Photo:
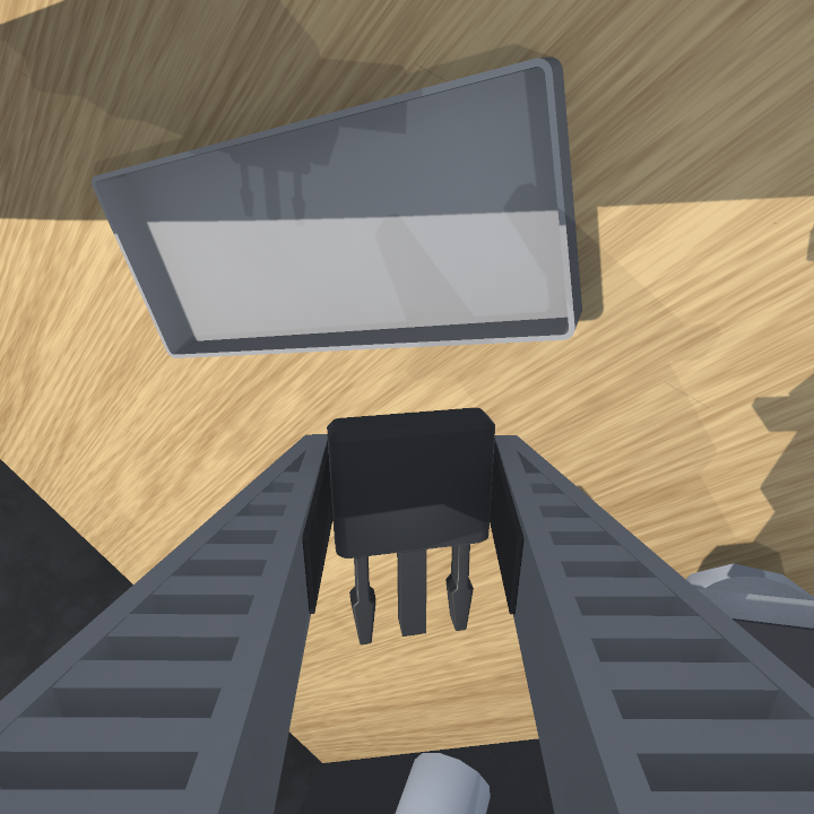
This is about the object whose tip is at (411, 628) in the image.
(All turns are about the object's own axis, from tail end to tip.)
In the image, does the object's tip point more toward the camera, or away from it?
Away
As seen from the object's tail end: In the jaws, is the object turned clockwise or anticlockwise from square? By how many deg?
10° anticlockwise
